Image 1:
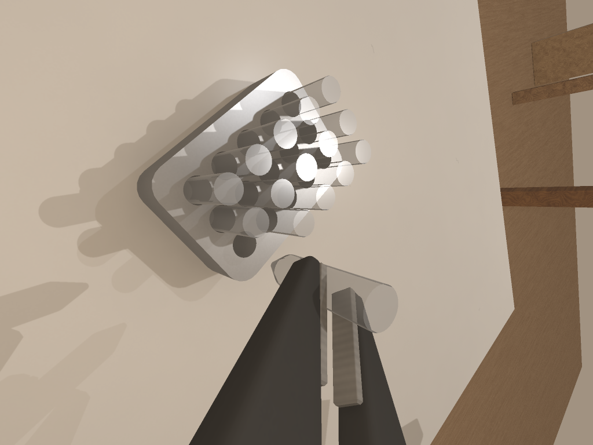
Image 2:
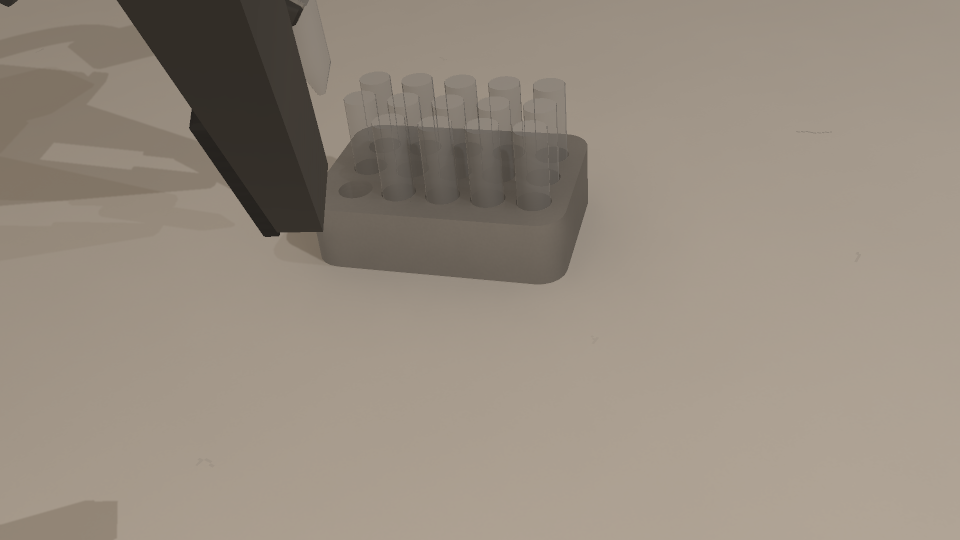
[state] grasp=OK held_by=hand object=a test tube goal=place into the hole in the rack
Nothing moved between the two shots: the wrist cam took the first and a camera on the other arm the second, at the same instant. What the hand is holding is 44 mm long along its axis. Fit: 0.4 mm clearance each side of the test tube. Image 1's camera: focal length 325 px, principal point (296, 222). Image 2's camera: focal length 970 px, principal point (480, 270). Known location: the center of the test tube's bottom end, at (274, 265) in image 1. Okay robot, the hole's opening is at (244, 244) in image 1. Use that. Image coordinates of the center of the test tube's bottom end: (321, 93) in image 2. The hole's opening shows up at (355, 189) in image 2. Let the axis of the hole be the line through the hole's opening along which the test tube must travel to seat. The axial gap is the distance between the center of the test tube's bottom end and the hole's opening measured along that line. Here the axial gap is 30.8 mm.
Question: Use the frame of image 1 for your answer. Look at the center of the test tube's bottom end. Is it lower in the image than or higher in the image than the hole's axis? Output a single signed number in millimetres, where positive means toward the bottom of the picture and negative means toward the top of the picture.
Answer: 4.5

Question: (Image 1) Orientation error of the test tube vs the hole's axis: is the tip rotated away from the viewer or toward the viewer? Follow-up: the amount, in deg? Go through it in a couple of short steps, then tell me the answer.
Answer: If it were straight, the test tube would be seen about 36° from end-on
It's seen about 31° from end-on
Its tail end leans 36 - 31 = 5° toward the viewer, so its tip points away from the viewer
=> 5° away

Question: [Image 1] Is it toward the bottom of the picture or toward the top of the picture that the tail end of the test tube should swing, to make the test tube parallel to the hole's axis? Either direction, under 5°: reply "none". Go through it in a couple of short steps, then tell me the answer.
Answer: Tip at (274, 265)
30 mm back along its center line: (336, 290)
If it were straight, that would be at (345, 285)
The difference has a component of 6.7 px toward the bottom of the picture
At about 4.27 px/mm, that's 6.7 / 4.27 = 1.6 mm
Its tail end leans asin(1.6 / 30) = 3° that way, so its tip points toward the top of the picture
=> none

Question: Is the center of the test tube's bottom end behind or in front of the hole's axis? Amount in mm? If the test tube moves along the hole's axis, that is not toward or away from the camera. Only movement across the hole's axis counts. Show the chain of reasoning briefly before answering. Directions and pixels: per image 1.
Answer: Image 1: tip at (274, 265), hole at (244, 244)
Image 2: tip at (321, 93), hole at (355, 189)
Let g be the gap along the axis, d the offset away from image 1's camera, and s the offset downward in image 1
s ≈ 4.5 mm
In image 1 it looks 10.3 mm out along the axis: 0.5 g + 0.86 d - 0.03 s = 10.3
In image 2 it looks 29.4 mm out along the axis: 0.87 g - 0.5 d - 0.04 s = 29.4
Solving: g = 30.7 mm, d = -5.7 mm
=> 5.7 mm in front
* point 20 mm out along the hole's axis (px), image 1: (273, 250)
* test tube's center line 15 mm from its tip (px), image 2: (309, 44)
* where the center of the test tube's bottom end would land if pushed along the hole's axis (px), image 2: (338, 183)
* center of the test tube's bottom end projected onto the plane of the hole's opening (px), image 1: (228, 252)

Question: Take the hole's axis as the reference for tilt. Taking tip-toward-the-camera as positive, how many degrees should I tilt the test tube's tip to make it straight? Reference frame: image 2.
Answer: -5 degrees

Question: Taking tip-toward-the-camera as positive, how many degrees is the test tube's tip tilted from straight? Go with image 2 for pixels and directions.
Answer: 5 degrees
